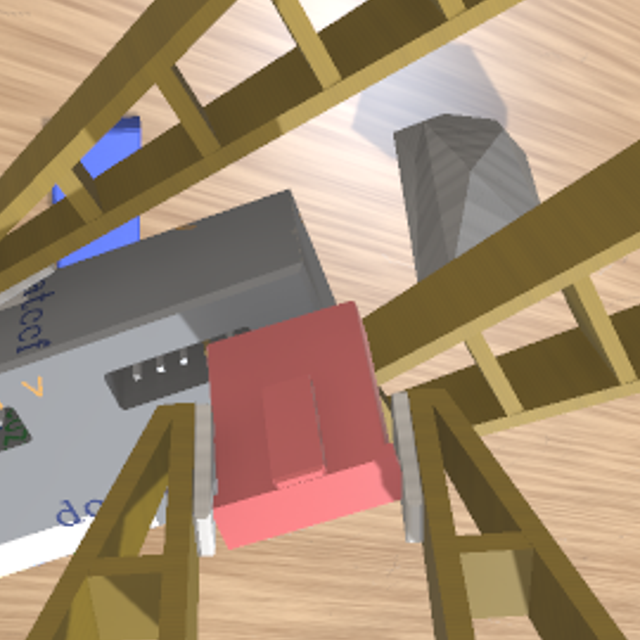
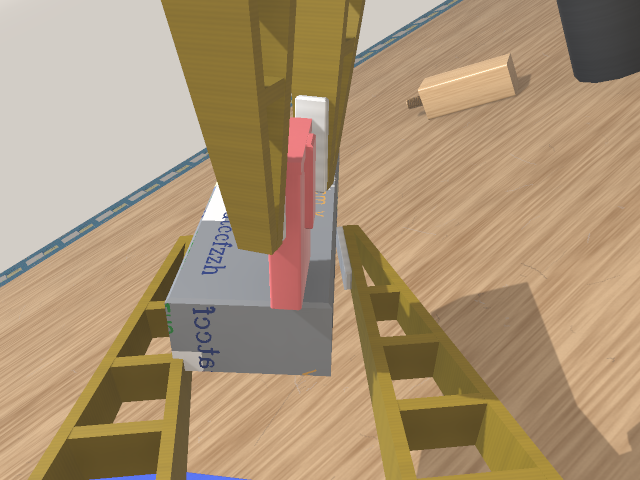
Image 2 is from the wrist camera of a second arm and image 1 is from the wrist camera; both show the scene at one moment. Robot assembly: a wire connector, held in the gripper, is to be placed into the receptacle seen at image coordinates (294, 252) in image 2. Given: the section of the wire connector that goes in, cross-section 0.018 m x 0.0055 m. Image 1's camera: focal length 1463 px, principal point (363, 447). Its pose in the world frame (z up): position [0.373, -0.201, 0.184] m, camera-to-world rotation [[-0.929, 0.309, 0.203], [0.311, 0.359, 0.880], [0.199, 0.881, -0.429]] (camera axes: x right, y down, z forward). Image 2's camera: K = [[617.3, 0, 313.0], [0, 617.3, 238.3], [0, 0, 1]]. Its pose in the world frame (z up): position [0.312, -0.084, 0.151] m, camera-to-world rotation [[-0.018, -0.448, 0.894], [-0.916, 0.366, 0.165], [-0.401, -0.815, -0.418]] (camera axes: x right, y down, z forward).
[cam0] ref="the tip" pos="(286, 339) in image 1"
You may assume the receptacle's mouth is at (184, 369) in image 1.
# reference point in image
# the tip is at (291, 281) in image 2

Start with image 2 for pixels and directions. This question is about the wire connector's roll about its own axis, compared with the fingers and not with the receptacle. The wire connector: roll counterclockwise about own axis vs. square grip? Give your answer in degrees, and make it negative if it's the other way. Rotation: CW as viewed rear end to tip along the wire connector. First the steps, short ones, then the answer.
Across its tip, its midline runs from (277, 280) to (306, 282)
Square in the fingers, that would run from (278, 278) to (305, 284)
So it's rolled about 15° counterclockwise
=> 15

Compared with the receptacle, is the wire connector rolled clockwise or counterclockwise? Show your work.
Across its tip, its midline runs from (277, 280) to (306, 282)
Matched to the receptacle, that would run from (277, 280) to (306, 281)
So it's rolled about 2° clockwise
=> Clockwise

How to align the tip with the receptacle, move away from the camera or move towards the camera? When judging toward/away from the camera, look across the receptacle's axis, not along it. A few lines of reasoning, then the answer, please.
Image 2: tip at (291, 281), receptacle at (294, 252)
Image 1: tip at (286, 339), receptacle at (184, 369)
Let g be the gap along the axis, d the offset away from image 2's camera, and s the offset to the right in image 2
s ≈ -0.6 mm
In image 2 it looks -5.5 mm out along the axis: 0.85 g + 0.53 d = -5.5
In image 1 it looks 11.9 mm across the axis (right is positive): -0.91 d - 0.42 s = 11.9
Solving: g = 1.5 mm, d = -12.8 mm
=> Away

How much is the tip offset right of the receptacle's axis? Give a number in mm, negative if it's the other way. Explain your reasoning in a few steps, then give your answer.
Tip at (291, 281), receptacle at (294, 252)
Gap along the axis ≈ 1.6 mm
Pushed straight in, it lands at (291, 288)
Its miss has a component of 3.1 px left
Scale that way ≈ 5.06 px/mm
Offset = 3.1 / 5.06 = 0.6 mm
=> -0.6
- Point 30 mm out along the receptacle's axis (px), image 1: (193, 544)
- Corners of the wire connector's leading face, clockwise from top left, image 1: (205, 343), (354, 297), (367, 334), (220, 379)
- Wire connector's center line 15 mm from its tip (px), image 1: (298, 419)
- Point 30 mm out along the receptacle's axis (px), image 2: (292, 112)
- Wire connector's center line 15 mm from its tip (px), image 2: (290, 210)
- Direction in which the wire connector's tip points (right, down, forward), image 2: [0.00, 0.86, 0.51]
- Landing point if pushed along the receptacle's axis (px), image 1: (285, 331)
